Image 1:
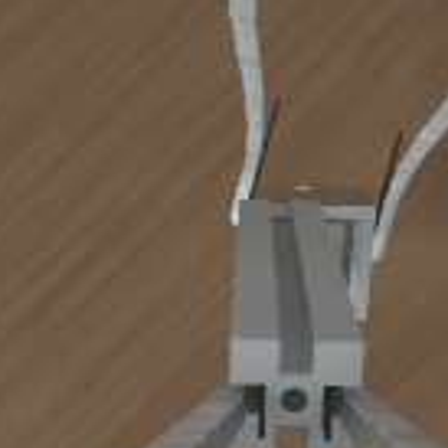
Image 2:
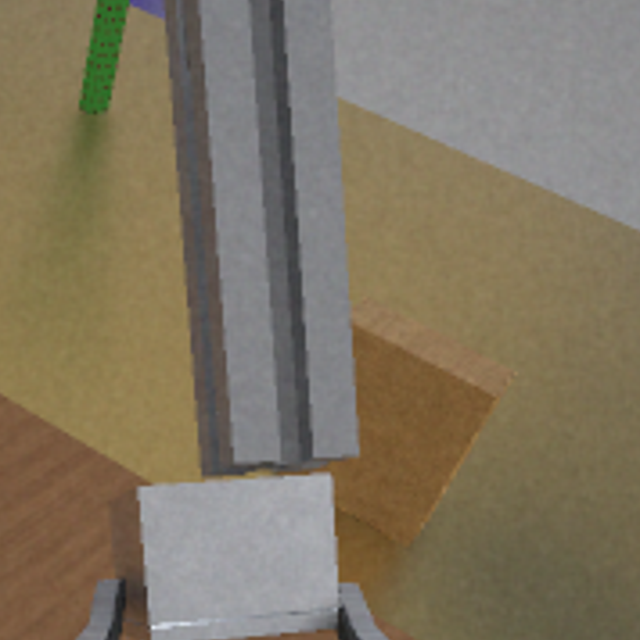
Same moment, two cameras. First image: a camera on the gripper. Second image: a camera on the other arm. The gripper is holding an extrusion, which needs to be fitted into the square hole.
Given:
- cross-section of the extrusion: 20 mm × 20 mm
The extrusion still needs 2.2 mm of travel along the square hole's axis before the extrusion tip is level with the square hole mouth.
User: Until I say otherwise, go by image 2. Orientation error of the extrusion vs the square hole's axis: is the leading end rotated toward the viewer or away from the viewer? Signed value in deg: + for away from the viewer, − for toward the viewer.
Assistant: 0

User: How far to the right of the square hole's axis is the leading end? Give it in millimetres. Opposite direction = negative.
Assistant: 10.9

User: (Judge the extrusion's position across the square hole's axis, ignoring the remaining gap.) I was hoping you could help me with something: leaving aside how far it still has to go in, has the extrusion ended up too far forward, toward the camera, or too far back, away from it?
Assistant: forward

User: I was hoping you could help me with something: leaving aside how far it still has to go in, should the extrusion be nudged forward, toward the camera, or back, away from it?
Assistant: back

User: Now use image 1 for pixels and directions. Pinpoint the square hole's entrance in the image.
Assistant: (312, 263)

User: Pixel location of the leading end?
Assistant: (277, 238)

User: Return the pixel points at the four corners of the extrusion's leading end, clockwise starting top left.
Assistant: (239, 198), (319, 200), (314, 277), (237, 275)

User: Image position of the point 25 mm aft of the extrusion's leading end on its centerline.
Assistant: (280, 269)

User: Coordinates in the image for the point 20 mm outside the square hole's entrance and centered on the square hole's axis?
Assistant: (317, 288)

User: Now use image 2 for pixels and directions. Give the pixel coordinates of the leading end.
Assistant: (275, 467)

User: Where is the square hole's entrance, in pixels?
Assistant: (210, 488)

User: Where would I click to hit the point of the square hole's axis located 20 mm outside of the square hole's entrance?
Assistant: (201, 367)

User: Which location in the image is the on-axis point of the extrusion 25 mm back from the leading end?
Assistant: (264, 310)

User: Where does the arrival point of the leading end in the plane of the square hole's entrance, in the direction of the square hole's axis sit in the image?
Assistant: (276, 480)

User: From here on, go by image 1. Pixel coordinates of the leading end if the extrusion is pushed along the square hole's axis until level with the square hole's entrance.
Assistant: (277, 236)

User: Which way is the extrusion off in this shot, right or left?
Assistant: It's off to the left.

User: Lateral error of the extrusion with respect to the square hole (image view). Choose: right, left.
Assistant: Left
